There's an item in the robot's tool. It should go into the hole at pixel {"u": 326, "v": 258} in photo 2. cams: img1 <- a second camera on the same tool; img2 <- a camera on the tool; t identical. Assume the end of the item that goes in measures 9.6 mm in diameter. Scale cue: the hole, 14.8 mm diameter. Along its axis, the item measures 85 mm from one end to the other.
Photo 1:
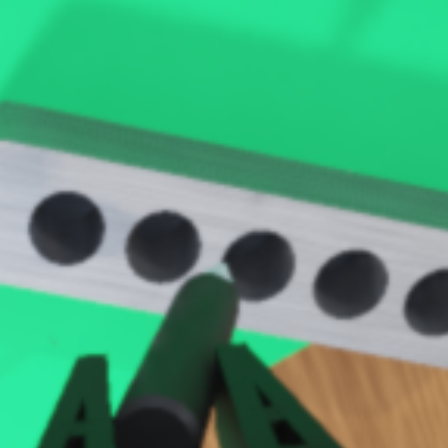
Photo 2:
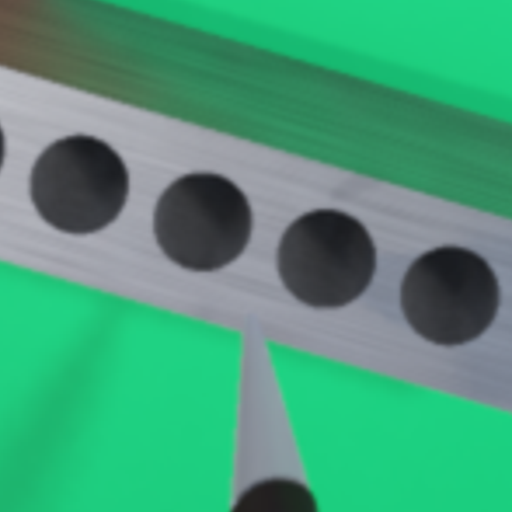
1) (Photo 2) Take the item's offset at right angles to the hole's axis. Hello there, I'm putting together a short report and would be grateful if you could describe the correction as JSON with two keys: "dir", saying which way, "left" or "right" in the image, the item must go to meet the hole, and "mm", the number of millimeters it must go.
{"dir": "right", "mm": 9.6}
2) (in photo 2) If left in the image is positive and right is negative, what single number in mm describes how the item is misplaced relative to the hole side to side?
+9.6 mm
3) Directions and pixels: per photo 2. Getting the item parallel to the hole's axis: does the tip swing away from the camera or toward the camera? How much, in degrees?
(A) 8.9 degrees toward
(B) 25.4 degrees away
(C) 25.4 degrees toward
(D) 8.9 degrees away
D
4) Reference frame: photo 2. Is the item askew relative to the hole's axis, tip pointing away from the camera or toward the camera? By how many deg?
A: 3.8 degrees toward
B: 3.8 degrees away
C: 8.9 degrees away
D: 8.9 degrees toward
D
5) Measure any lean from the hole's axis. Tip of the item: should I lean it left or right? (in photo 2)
Right.
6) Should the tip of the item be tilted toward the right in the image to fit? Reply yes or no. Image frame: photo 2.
yes
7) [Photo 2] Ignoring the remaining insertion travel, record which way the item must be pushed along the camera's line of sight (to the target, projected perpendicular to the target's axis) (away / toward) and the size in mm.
Toward, 1.4 mm
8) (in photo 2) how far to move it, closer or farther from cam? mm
closer, 1.4 mm
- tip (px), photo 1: (221, 268)
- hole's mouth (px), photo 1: (163, 248)
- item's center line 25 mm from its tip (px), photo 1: (207, 302)
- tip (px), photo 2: (250, 319)
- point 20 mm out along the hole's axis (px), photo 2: (318, 359)
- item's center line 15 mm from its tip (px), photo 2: (261, 423)
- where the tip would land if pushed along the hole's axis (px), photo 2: (260, 259)
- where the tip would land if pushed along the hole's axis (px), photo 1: (213, 242)
